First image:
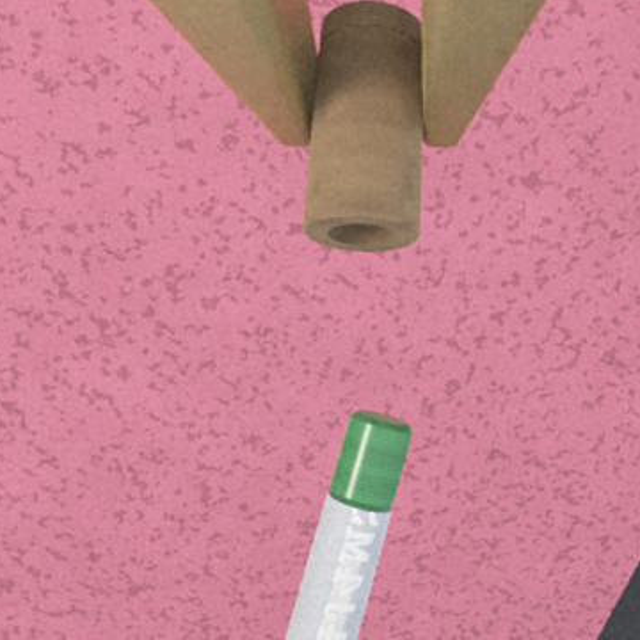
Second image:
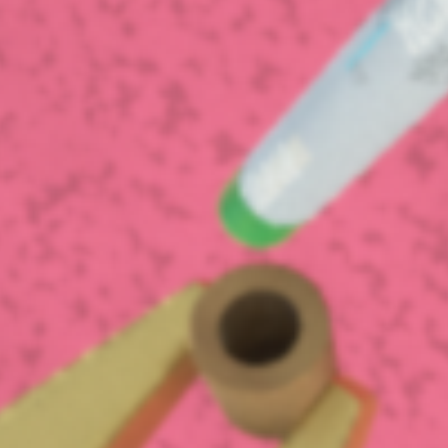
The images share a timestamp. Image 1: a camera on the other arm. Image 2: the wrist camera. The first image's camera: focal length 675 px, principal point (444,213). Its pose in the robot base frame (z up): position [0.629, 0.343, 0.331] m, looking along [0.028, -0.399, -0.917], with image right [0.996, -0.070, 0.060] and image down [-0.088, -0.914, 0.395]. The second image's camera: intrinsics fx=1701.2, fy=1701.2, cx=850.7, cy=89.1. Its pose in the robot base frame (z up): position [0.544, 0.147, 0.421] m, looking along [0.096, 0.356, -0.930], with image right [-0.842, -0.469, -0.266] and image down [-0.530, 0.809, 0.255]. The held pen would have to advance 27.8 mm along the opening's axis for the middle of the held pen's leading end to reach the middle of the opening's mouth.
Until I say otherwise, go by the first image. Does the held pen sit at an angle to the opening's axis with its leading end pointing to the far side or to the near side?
Near side
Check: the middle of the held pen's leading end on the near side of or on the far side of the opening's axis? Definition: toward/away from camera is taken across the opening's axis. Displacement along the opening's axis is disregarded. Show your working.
The first image: leading end at (383,416), opening at (361,235)
The second image: leading end at (258,209), opening at (259,327)
Let g be the gap along the axis, d the offset away from the first image's camera, and s the offset to the right in the first image
s ≈ 4.9 mm
In the first image it looks 28.7 mm out along the axis: 0.95 g + 0.32 d - 0.01 s = 28.7
In the second image it looks 4.4 mm across the axis (right is positive): 0.89 d - 0.45 s = 4.4
Solving: g = 27.8 mm, d = 7.4 mm
So: Far side
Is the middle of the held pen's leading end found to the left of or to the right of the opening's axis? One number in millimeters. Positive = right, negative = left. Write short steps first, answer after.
Leading end at (383,416), opening at (361,235)
Gap along the axis ≈ 27.8 mm
Pushed straight in, it lands at (390,250)
Its miss has a component of 29.4 px right
Scale that way ≈ 5.96 px/mm
Offset = 29.4 / 5.96 = 4.9 mm
So: 4.9
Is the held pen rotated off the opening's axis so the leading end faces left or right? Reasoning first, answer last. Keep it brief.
Leading end at (383,416)
30 mm back along its center line: (328,614)
If it were straight, that would be at (374,633)
The difference has a component of 47.9 px left
At about 6.81 px/mm, that's 47.9 / 6.81 = 7.0 mm
Its back end leans asin(7.0 / 30) = 13° that way, so its leading end points right
So: Right
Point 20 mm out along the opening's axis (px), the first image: (354,359)
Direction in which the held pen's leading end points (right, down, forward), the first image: [0.27, -0.95, 0.18]
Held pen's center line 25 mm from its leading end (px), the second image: (312,154)
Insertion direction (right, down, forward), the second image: [-0.24, 0.35, 0.91]
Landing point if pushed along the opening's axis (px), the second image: (273,265)
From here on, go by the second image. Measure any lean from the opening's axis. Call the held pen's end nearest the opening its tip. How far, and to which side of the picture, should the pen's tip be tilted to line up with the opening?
18° to the right
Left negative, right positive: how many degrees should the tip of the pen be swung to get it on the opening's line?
18°
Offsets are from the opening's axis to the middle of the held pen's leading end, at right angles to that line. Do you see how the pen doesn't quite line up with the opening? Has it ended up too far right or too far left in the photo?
It's ended up too far right.
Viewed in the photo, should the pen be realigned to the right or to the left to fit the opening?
Left
